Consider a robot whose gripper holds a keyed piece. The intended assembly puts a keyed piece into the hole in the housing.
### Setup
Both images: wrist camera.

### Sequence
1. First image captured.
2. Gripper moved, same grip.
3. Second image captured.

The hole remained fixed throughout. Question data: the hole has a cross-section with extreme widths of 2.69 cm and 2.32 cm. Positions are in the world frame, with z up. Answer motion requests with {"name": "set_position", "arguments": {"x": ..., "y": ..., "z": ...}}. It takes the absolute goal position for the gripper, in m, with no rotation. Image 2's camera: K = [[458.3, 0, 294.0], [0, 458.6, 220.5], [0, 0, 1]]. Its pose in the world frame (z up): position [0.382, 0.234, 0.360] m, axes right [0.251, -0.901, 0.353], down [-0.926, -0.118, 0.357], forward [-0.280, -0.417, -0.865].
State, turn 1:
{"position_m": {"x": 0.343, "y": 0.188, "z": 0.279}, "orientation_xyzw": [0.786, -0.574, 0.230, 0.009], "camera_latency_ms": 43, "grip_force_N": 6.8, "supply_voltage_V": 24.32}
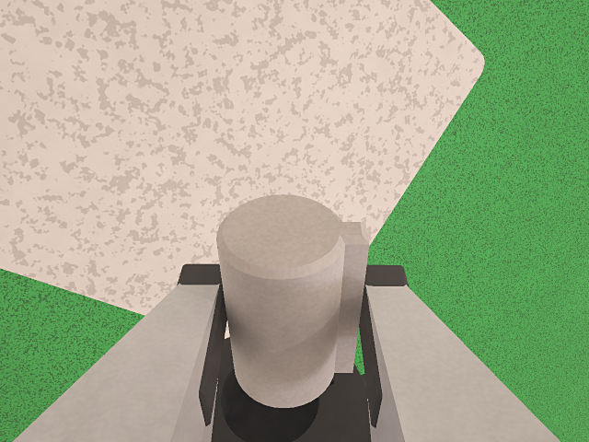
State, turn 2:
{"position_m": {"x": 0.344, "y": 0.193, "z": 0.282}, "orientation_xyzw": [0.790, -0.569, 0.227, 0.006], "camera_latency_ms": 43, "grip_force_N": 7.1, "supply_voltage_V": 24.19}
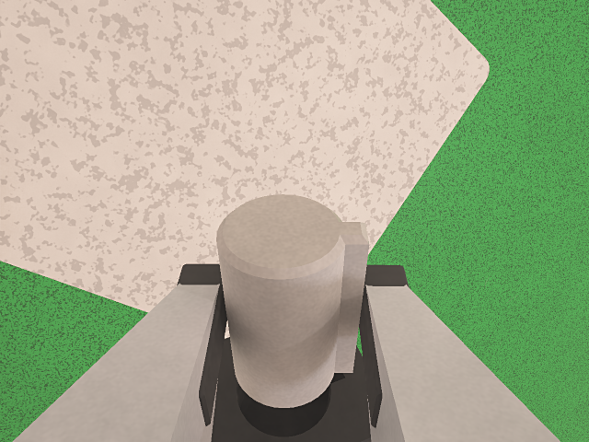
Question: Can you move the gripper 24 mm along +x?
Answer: {"name": "set_position", "arguments": {"x": 0.368, "y": 0.193, "z": 0.282}}
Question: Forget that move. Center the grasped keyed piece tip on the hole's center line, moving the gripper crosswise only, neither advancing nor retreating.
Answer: {"name": "set_position", "arguments": {"x": 0.344, "y": 0.193, "z": 0.282}}
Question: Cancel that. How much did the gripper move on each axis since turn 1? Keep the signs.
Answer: {"x": 0.001, "y": 0.005, "z": 0.003}
